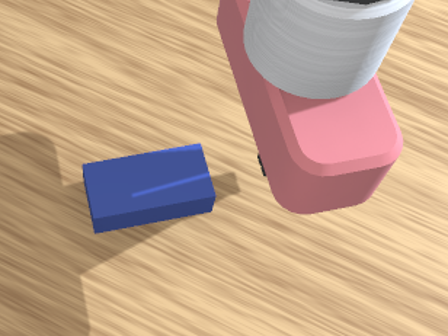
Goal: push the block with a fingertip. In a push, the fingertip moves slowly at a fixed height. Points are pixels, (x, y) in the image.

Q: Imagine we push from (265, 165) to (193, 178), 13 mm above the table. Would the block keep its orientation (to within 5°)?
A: Yes.
